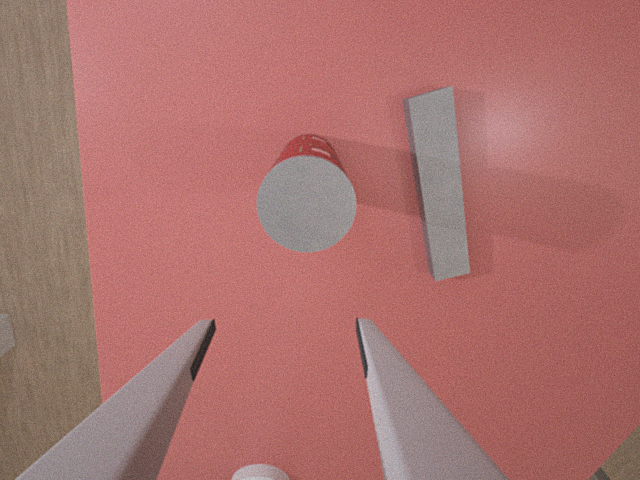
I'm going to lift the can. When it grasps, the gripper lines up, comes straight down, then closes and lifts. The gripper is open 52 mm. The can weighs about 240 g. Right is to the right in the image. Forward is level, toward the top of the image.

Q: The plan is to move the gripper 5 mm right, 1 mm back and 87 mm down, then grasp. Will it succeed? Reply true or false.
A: false
